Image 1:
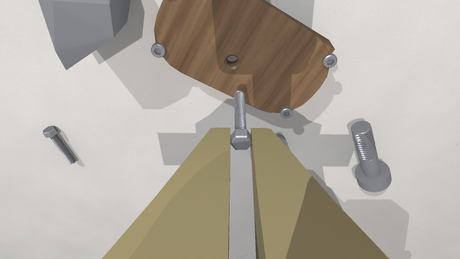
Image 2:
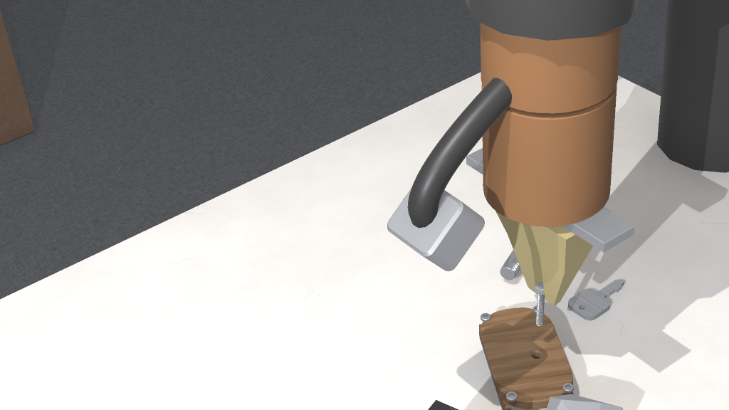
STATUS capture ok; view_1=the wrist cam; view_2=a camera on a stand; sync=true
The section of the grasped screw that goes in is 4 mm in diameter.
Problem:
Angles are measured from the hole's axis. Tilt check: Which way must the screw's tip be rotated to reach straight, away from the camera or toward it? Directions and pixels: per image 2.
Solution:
The tip must be rotated 3° away from the camera.
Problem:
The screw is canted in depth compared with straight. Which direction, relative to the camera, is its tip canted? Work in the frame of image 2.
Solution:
Toward the camera
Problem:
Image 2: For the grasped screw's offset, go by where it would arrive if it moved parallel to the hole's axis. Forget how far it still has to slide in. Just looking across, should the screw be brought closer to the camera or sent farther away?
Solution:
closer
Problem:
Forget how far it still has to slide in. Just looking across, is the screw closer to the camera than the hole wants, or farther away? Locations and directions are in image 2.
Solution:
farther away
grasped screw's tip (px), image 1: (239, 94)
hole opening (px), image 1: (232, 62)
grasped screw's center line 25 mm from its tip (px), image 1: (241, 141)
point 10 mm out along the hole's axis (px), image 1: (232, 74)
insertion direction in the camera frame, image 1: [0.00, -0.63, 0.78]
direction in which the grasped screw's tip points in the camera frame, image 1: [-0.01, -0.67, 0.74]
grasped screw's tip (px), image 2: (539, 323)
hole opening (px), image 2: (536, 354)
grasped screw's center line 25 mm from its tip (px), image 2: (541, 287)
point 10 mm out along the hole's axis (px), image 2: (536, 341)
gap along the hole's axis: 0.018 m
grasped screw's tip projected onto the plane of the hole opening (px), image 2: (538, 348)
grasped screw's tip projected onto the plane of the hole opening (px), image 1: (238, 71)
